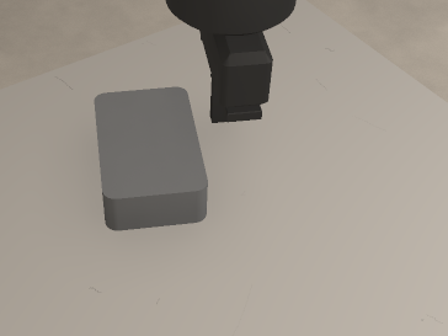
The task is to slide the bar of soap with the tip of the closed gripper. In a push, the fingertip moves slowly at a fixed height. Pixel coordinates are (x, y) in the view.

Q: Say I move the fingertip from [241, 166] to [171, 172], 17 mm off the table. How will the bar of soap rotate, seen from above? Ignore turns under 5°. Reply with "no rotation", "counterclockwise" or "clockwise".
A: clockwise
